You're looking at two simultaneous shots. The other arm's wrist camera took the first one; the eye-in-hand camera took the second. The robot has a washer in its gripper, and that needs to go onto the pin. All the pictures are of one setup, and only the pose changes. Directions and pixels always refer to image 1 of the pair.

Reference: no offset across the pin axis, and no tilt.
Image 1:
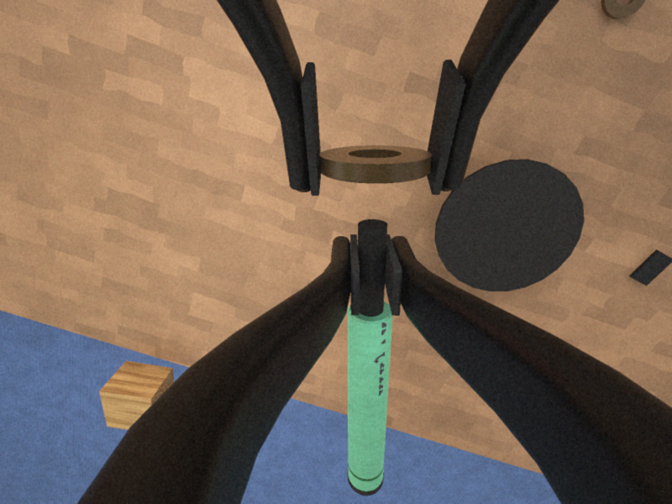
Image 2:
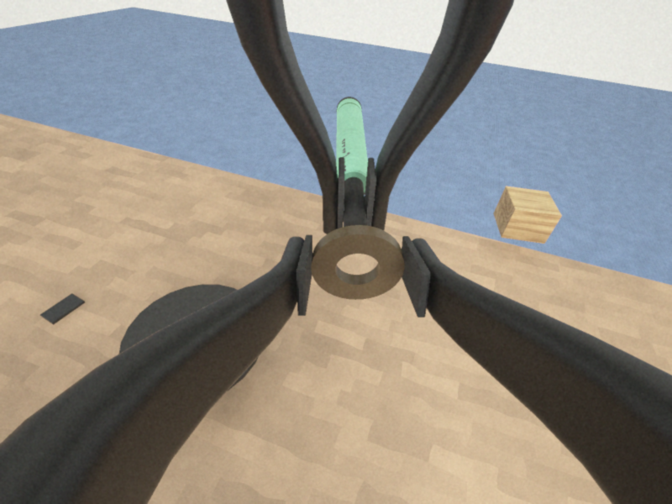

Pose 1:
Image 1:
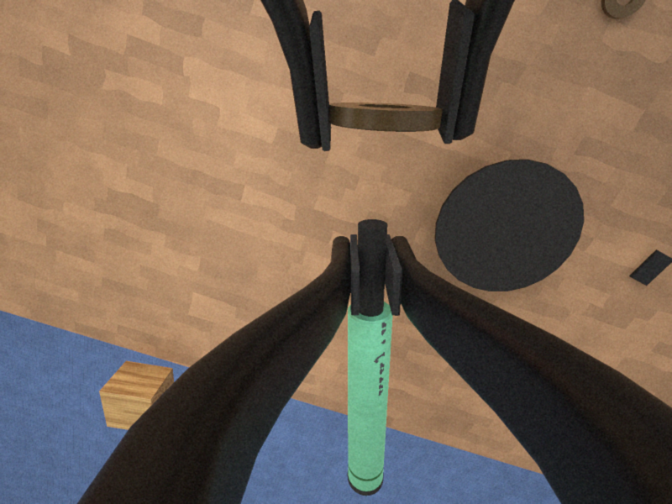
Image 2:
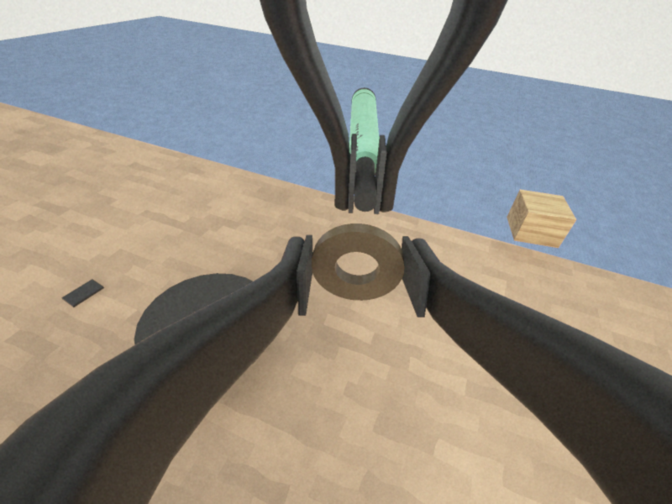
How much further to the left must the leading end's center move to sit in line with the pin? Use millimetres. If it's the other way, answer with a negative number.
2

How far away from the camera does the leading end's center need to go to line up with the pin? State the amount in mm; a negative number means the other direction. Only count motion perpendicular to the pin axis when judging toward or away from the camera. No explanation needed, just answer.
-4

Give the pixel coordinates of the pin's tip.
(372, 224)

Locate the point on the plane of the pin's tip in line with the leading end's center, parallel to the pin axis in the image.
(379, 219)

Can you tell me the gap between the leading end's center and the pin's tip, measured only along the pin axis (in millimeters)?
24

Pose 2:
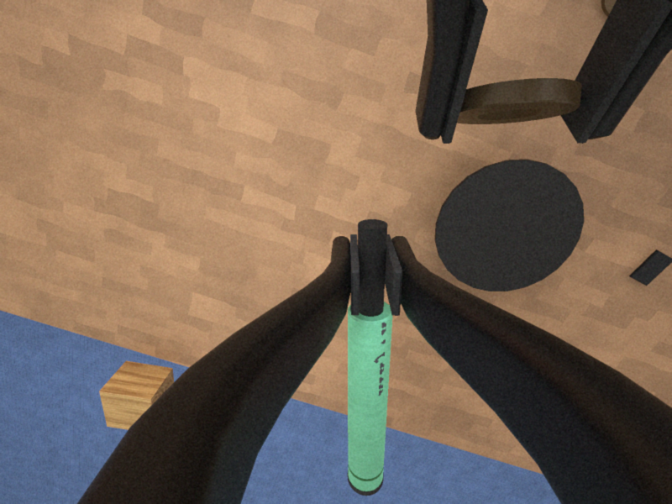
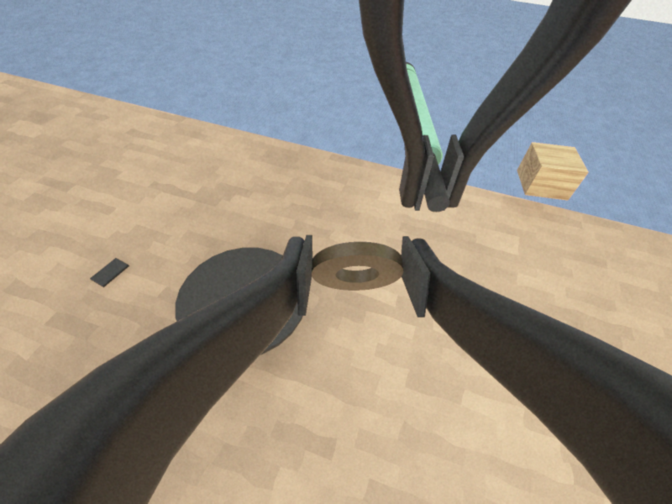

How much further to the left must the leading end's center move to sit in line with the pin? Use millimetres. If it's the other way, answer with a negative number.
29

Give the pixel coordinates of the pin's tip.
(372, 224)

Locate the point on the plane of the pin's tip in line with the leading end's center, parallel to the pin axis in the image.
(488, 225)

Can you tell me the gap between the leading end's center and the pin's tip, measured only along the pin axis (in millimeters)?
26

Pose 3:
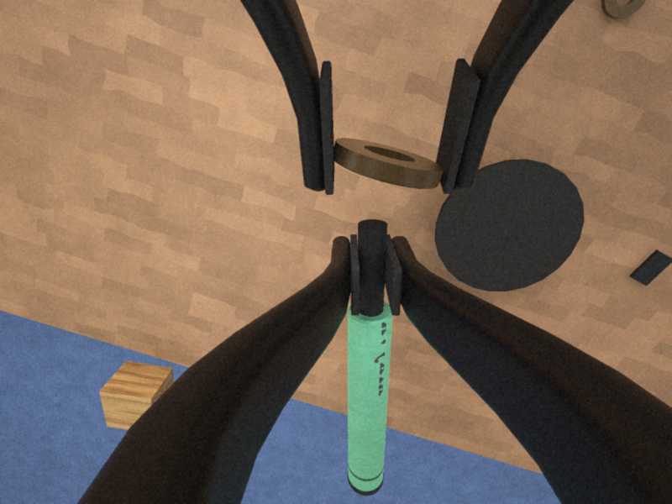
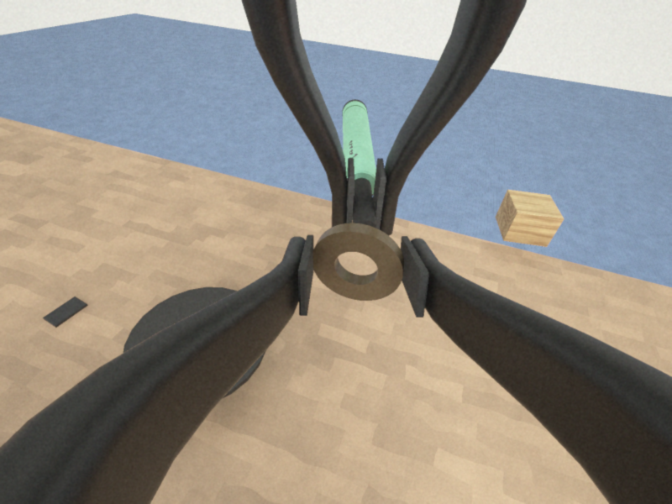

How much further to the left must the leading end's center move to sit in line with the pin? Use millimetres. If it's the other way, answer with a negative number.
3

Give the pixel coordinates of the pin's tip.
(372, 224)

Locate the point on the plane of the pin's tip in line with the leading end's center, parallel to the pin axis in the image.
(382, 224)

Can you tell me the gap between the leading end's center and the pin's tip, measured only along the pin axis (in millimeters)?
14

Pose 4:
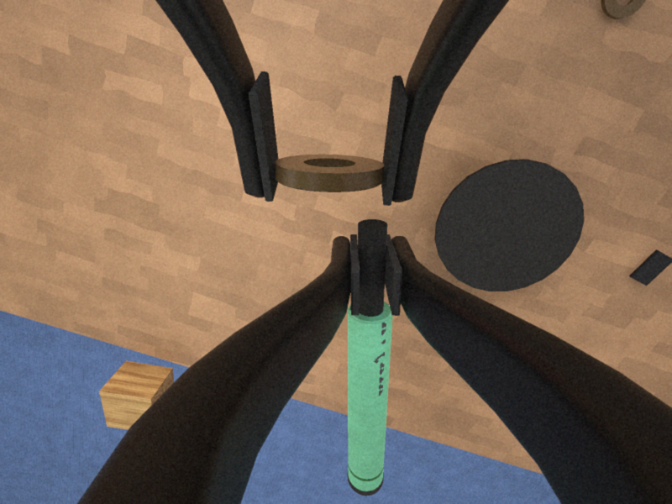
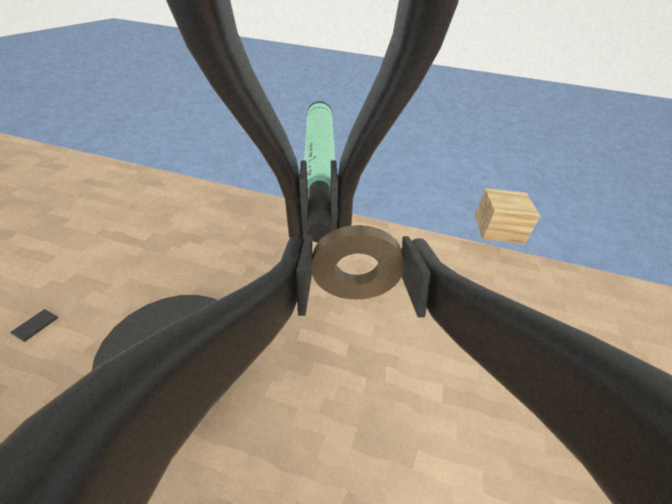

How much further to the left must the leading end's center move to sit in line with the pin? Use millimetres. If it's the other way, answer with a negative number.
-11

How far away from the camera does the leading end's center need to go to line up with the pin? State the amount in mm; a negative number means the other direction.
0

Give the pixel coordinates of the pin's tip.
(372, 224)

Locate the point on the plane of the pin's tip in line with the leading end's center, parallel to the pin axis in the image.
(330, 223)

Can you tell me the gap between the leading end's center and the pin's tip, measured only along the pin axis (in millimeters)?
12

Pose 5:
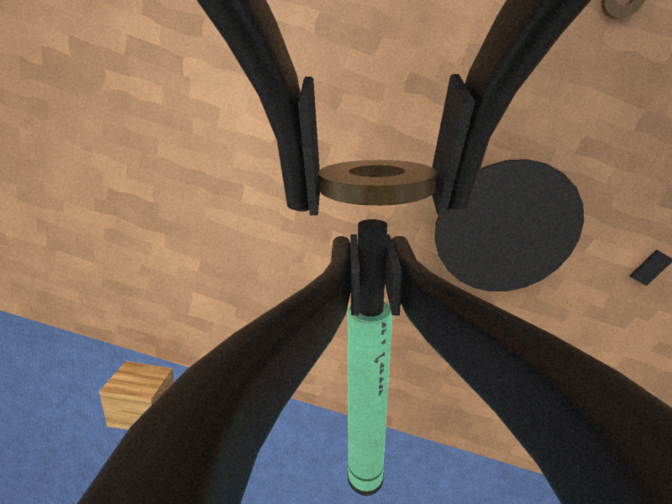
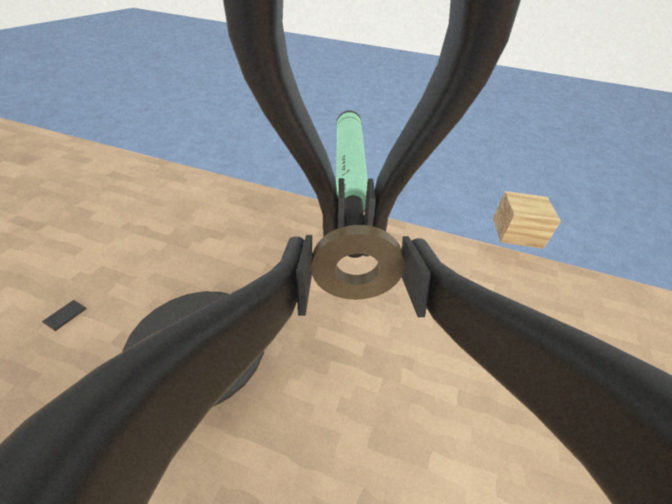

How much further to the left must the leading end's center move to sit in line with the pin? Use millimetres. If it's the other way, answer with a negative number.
1

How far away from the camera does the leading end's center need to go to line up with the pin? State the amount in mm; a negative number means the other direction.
6

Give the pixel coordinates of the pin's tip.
(372, 224)

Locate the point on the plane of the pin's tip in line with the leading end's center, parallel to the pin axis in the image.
(374, 232)

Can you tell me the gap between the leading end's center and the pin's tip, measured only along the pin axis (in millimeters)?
11
